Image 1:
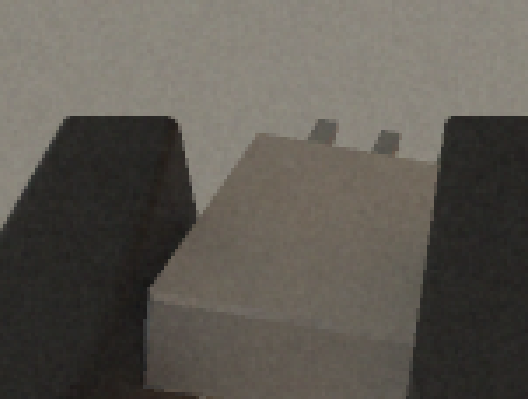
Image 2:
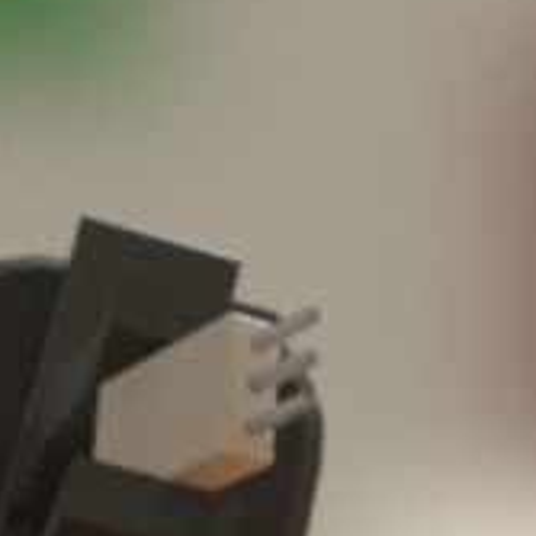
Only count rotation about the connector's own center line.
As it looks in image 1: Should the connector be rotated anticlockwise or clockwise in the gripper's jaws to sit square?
Anticlockwise
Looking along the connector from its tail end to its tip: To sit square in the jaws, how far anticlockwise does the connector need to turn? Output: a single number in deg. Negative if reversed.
+10
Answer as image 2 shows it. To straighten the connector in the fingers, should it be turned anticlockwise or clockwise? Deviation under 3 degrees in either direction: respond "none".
Clockwise
